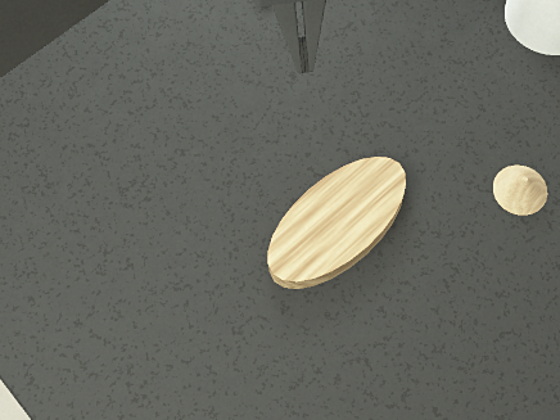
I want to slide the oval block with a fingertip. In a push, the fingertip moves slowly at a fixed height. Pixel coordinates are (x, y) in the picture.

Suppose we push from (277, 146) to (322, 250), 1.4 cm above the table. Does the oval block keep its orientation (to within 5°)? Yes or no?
No
